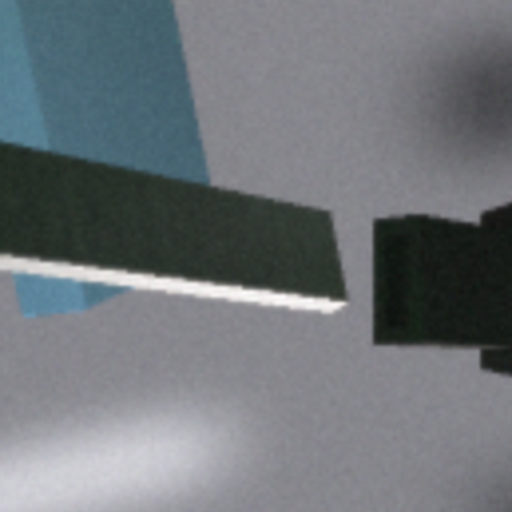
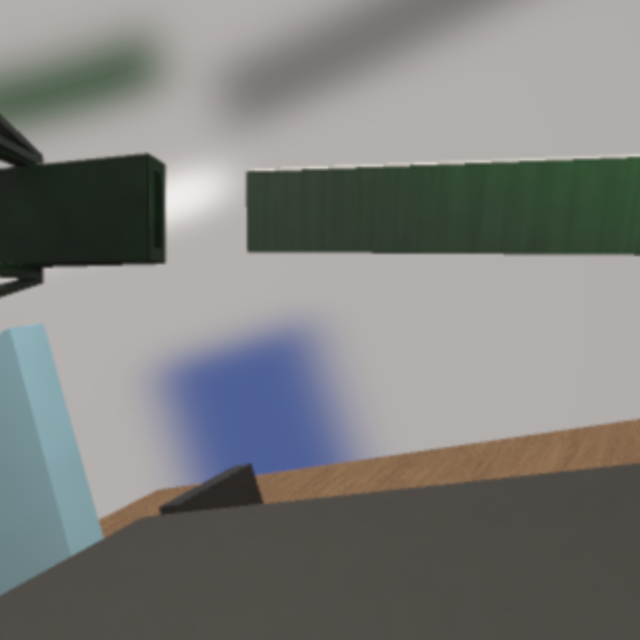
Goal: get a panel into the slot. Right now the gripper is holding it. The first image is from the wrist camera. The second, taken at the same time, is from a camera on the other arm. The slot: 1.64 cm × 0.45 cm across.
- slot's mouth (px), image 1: (396, 280)
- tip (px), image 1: (331, 261)
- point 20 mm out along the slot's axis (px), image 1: (322, 272)
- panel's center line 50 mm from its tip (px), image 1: (82, 218)
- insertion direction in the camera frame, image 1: [0.73, 0.03, 0.69]
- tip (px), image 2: (248, 211)
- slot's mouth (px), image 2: (157, 210)
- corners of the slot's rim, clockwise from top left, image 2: (153, 170), (161, 174), (161, 249), (154, 247)
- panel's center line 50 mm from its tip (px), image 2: (537, 206)
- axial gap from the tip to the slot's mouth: 20.0 mm
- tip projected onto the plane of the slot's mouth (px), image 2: (154, 216)
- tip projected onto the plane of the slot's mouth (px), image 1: (405, 270)
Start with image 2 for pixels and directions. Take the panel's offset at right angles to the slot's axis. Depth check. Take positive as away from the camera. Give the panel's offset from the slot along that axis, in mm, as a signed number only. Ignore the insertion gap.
-2.2
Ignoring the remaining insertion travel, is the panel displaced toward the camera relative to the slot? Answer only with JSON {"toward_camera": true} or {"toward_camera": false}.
{"toward_camera": true}
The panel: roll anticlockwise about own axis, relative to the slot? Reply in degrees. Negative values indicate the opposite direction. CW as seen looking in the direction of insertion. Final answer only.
17
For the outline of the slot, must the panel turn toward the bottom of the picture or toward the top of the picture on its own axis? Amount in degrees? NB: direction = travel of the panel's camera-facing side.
up, 17°
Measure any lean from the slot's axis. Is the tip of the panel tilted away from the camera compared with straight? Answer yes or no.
no
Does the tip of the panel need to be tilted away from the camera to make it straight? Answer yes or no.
yes
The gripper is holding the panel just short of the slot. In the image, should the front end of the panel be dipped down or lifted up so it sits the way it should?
down
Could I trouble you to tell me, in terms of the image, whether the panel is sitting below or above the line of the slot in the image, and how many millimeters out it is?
Below, 1.3 mm
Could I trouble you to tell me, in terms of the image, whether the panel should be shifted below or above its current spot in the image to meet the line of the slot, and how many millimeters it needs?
Above, 1.3 mm
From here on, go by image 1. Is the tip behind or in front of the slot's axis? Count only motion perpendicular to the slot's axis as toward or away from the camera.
in front
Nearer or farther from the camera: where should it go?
farther
